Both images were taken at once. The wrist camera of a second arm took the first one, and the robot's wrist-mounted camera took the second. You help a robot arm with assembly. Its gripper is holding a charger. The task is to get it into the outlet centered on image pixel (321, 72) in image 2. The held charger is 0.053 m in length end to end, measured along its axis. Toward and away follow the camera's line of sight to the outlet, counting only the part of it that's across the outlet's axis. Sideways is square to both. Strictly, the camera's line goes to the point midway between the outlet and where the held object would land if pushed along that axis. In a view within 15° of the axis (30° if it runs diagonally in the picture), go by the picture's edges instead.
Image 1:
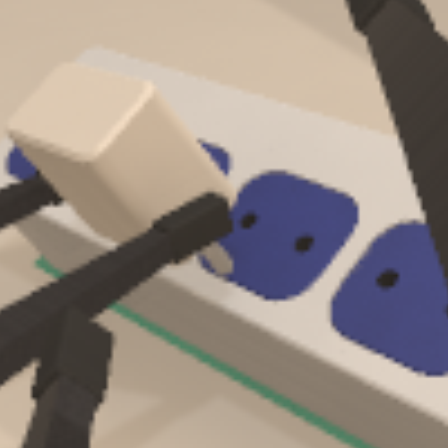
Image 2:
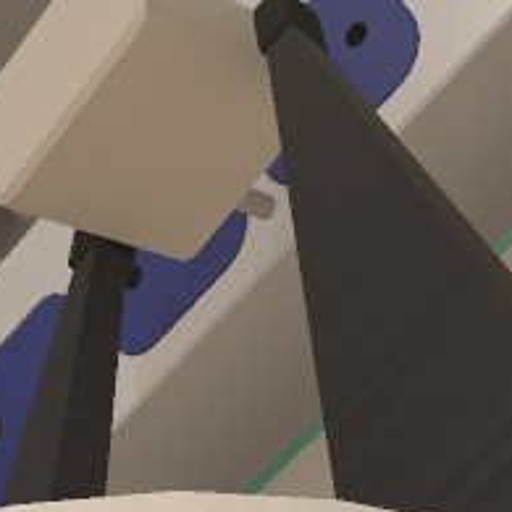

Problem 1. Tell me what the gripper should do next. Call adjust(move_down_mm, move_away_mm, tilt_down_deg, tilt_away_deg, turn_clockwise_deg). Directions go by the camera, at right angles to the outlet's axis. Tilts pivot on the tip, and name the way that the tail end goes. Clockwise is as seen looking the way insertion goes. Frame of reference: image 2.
adjust(-16.2, 8.9, -3, -1, 1)
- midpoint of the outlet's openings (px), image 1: (275, 232)
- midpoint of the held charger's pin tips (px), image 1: (201, 258)
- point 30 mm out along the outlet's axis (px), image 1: (214, 149)
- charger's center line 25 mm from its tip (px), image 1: (144, 190)
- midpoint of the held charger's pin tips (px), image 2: (302, 168)
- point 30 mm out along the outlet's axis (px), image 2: (203, 5)
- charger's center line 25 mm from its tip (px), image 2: (192, 125)
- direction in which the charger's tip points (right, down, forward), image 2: [0.74, 0.37, 0.56]
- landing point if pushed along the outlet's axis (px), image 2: (309, 171)
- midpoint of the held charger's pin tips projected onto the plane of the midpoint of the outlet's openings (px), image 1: (205, 263)
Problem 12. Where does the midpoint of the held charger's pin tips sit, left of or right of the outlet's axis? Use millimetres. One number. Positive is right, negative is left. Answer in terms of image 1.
-17.3
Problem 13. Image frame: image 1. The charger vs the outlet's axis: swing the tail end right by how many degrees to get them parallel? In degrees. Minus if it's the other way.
1
